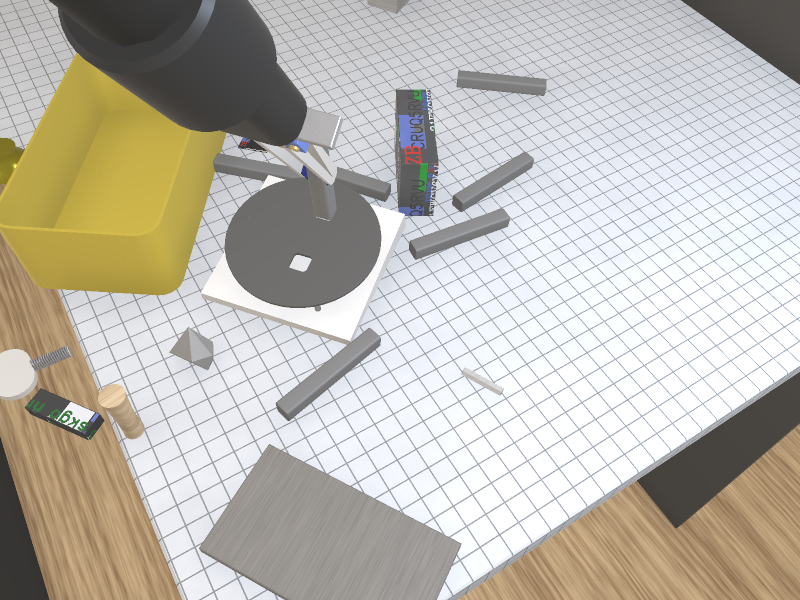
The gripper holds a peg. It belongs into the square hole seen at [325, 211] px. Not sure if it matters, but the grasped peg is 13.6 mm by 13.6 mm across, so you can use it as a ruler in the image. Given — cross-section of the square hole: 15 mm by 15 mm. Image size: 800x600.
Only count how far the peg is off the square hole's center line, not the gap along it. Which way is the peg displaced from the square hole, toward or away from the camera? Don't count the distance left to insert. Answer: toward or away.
toward

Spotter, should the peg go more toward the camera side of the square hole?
No

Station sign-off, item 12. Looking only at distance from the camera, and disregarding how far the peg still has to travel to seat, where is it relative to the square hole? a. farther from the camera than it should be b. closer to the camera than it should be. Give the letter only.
b
